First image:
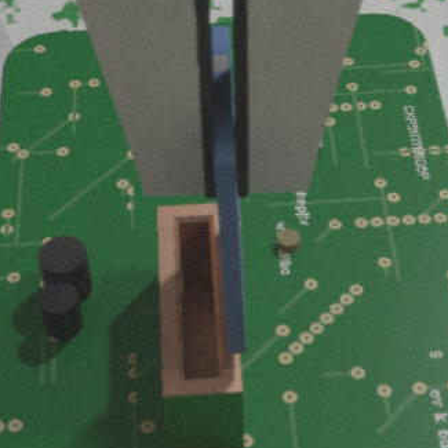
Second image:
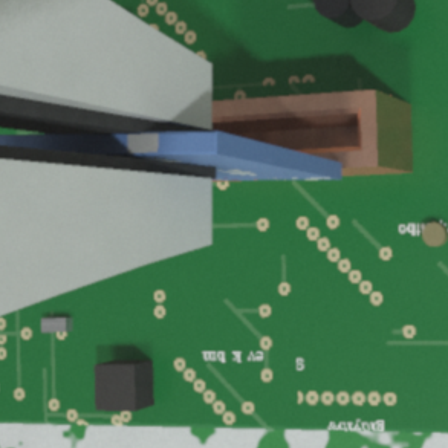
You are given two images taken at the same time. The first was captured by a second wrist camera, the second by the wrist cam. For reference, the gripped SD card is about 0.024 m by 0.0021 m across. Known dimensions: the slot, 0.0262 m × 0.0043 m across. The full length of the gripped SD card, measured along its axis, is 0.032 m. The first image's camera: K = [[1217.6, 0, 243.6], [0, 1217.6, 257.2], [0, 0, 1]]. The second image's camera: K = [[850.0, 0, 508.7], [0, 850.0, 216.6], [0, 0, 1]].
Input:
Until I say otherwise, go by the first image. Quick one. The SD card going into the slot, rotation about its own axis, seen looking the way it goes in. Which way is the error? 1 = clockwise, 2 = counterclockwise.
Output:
1
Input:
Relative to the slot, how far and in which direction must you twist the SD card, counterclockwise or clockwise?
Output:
Twist it 2° counterclockwise.
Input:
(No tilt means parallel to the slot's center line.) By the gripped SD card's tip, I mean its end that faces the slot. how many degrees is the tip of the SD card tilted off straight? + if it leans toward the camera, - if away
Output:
+3°
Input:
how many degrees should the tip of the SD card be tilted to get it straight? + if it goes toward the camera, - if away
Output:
-3°
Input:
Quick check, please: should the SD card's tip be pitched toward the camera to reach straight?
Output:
No
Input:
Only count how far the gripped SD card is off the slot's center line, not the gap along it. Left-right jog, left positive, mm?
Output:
5 mm
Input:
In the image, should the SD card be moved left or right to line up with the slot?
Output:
Left
